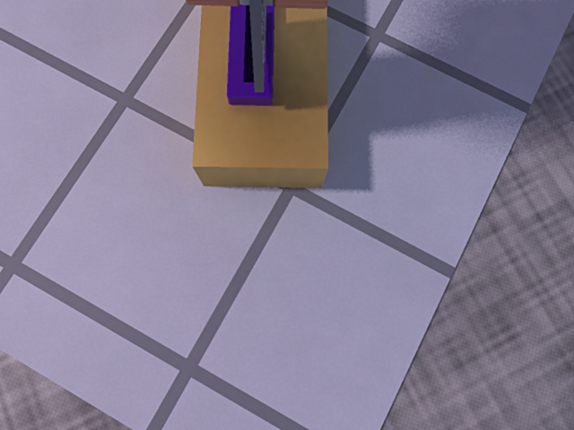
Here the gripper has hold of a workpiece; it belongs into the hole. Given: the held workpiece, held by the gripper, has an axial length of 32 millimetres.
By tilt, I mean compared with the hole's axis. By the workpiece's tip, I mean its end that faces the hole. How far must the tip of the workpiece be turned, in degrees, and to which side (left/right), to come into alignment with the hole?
1.6 degrees, right

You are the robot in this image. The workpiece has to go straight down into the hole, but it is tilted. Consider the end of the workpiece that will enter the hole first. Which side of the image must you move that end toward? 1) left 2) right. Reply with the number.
2

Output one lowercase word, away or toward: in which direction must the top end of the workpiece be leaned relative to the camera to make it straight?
toward

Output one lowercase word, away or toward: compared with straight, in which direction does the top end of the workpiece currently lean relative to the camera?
away

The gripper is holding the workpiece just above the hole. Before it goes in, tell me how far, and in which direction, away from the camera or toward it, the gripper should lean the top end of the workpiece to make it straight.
7.2 degrees, toward the camera

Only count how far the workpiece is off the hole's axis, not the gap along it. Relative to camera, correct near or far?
Far

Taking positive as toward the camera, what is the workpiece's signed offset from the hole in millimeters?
+5.7 mm

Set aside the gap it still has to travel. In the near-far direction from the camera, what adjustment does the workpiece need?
Move it farther from the camera.

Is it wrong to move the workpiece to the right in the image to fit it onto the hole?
Yes

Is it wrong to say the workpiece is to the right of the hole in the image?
No
